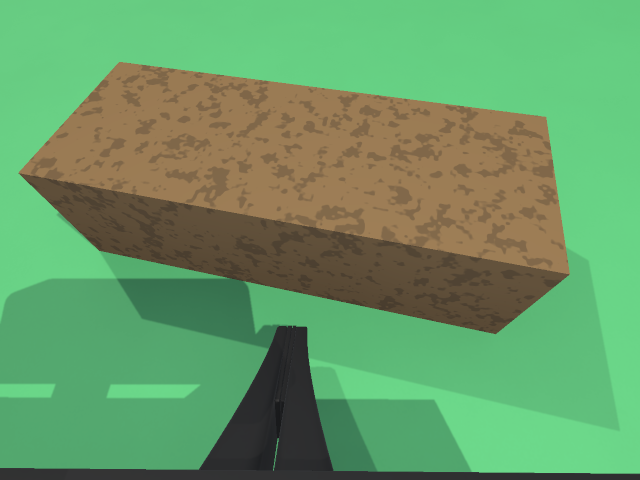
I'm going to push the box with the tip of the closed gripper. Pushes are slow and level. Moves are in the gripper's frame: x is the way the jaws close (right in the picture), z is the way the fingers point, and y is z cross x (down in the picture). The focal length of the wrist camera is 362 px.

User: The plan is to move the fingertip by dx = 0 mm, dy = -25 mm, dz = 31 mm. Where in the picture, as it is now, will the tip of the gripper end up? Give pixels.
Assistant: [299, 228]

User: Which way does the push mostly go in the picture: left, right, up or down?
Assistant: up

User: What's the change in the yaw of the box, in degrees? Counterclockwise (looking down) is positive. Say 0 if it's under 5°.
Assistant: 0
